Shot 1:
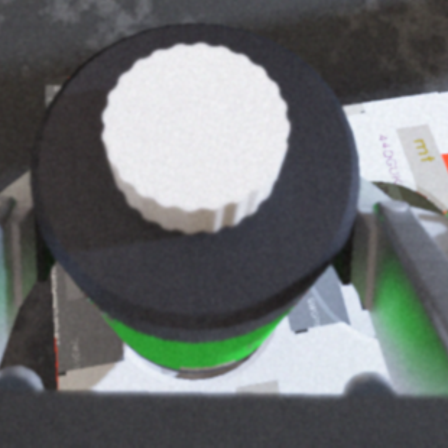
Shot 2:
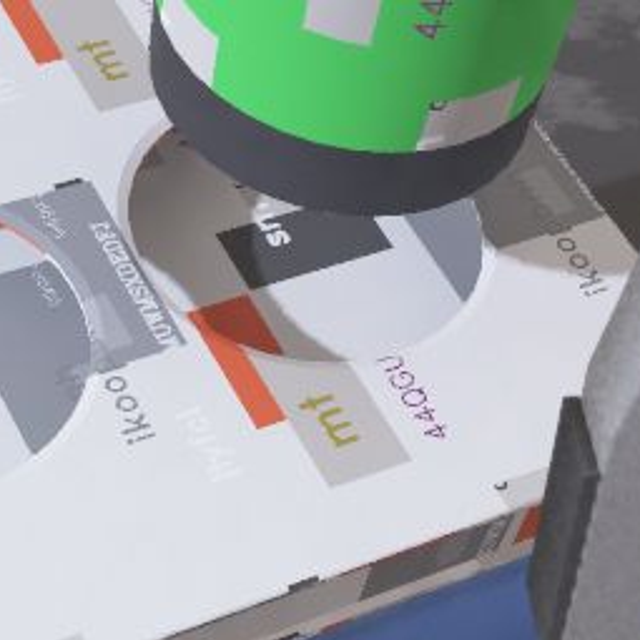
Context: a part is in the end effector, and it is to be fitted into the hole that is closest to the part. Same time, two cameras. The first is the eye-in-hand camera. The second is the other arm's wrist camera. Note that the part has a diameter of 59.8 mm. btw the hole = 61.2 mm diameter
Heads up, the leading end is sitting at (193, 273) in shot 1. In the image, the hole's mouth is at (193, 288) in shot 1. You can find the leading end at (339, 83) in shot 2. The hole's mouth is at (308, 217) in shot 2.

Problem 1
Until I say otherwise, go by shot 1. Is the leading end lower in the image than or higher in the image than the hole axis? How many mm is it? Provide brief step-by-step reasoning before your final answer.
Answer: Leading end at (193, 273), hole at (193, 288)
Gap along the axis ≈ 28.1 mm
Pushed straight in, it lands at (193, 290)
Its miss has a component of 1.9 px down in the image
Scale that way ≈ 2.81 px/mm
Offset = 1.9 / 2.81 = 0.7 mm
So: Lower, 0.7 mm
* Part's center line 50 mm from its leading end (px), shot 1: (194, 227)
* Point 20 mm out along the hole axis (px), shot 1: (194, 276)
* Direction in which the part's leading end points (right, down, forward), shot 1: [0.00, 0.48, 0.88]
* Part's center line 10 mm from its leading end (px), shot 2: (352, 29)
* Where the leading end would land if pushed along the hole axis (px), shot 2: (307, 214)
